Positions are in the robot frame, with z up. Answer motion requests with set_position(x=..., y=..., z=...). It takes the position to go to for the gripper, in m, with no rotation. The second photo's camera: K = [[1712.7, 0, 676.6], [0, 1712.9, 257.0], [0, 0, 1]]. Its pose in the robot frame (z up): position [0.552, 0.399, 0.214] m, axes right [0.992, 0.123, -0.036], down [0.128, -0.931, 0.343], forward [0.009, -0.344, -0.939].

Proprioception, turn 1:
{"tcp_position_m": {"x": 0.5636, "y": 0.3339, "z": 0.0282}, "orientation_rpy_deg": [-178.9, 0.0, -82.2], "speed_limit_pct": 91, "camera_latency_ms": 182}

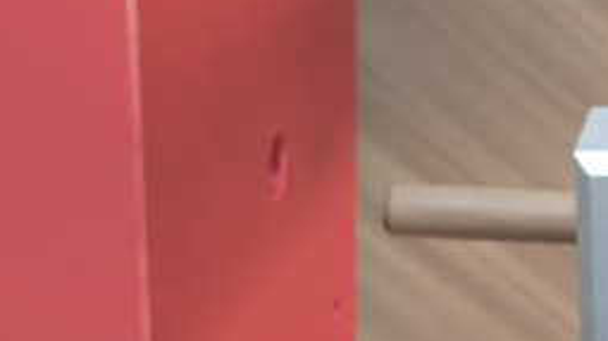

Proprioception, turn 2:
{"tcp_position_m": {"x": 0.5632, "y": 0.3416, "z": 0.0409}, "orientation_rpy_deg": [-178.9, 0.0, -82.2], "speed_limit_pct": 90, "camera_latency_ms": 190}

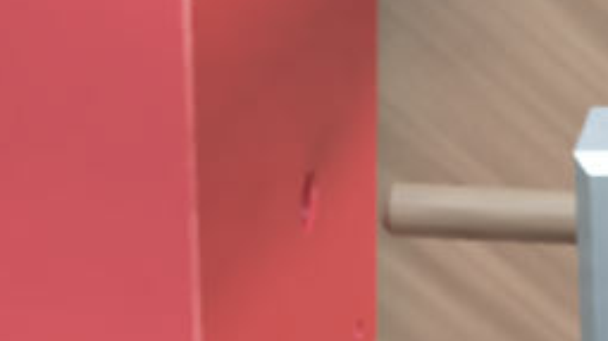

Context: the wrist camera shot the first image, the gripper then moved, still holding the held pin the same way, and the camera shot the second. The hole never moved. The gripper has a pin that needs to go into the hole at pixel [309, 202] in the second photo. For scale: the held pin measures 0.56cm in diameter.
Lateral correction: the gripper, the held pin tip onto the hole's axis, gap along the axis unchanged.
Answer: set_position(x=0.5633, y=0.3407, z=0.0377)
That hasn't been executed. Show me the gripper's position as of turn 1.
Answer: {"x": 0.5636, "y": 0.3339, "z": 0.0282}
